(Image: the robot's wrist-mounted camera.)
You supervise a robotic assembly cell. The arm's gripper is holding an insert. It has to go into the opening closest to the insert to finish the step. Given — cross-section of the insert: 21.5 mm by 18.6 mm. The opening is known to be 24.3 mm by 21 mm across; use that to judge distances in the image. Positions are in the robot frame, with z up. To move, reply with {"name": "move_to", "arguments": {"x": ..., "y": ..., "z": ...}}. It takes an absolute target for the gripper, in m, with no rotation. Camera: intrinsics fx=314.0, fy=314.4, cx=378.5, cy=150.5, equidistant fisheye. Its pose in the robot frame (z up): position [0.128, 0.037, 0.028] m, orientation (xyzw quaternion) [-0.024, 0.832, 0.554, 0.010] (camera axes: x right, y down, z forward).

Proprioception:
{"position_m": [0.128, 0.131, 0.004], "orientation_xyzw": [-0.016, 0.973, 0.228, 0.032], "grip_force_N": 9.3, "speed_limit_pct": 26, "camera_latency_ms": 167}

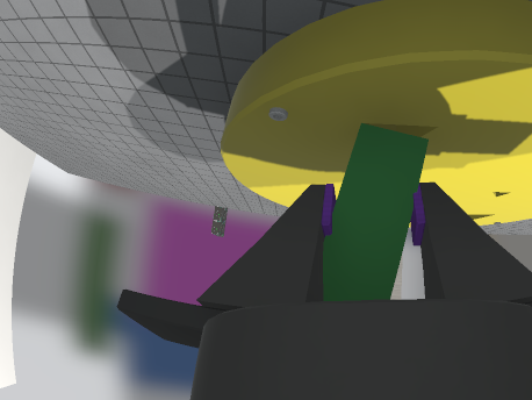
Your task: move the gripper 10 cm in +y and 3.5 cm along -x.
{"name": "move_to", "arguments": {"x": 0.093, "y": 0.231, "z": 0.004}}
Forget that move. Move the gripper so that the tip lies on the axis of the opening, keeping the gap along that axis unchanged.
{"name": "move_to", "arguments": {"x": 0.126, "y": 0.132, "z": 0.004}}
